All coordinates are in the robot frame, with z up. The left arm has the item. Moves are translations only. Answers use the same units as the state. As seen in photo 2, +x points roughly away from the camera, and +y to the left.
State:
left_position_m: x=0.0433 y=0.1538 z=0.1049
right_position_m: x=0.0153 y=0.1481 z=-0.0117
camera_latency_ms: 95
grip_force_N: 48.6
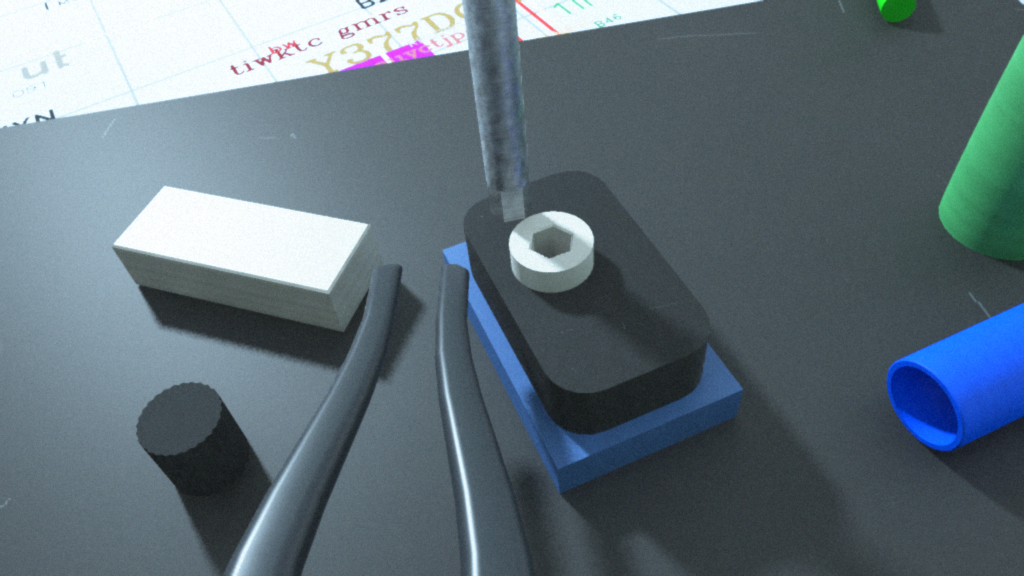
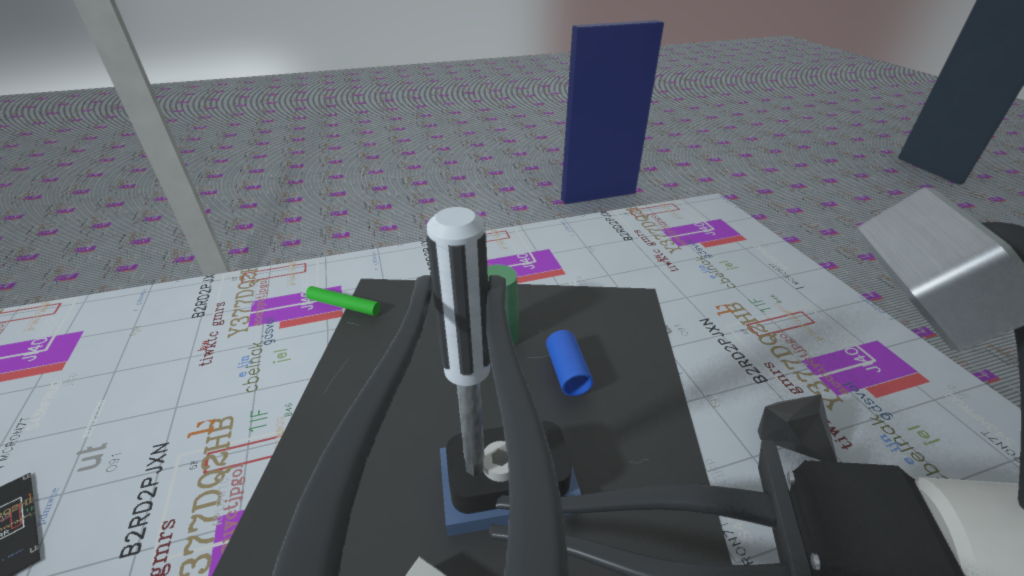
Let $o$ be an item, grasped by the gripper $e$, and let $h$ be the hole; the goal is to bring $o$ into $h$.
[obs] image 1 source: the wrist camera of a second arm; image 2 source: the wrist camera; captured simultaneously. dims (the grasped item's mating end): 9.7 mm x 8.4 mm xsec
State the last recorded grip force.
48.6 N
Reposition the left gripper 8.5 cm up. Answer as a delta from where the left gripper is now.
x=0.0000 y=0.0000 z=0.0850
